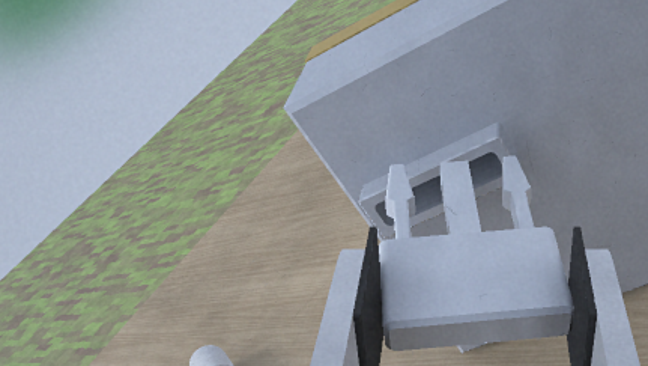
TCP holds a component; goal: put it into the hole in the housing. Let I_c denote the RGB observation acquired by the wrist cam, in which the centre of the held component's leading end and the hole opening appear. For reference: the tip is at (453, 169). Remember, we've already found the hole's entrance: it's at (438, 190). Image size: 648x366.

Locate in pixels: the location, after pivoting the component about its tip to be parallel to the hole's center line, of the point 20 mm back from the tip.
(447, 219)

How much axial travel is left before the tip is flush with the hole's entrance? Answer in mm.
5.5 mm

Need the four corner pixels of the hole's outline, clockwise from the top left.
(372, 206), (493, 150), (507, 174), (387, 227)

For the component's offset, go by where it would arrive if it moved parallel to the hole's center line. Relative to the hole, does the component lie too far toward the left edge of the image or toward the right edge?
It lies too far toward the right edge.

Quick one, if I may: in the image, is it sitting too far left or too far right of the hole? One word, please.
right

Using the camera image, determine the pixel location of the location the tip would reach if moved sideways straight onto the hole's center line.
(437, 202)

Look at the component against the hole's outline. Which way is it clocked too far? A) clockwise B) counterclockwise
A

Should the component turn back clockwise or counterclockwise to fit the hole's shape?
counterclockwise

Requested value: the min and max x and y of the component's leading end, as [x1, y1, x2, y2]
[389, 155, 516, 184]

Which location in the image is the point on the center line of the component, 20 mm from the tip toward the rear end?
(464, 231)

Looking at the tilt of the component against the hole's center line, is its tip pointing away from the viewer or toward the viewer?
Toward

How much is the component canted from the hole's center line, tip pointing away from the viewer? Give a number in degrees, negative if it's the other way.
-8

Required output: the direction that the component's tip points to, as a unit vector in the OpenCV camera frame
[-0.12, -0.74, 0.66]

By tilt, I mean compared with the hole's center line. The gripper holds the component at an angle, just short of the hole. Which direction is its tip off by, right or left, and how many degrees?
Left, 10 degrees

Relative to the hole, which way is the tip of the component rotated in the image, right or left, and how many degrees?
Left, 10 degrees

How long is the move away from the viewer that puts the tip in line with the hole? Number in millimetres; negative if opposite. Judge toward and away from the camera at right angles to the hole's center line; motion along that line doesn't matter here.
9.1

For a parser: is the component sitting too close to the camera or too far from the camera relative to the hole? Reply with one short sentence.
It is too close to the camera.

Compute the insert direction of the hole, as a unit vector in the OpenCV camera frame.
[0.04, -0.63, 0.78]

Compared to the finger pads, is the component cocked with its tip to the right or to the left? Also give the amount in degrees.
7° left

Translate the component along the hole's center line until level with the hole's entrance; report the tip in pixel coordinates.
(455, 157)

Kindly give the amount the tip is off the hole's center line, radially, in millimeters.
9.6
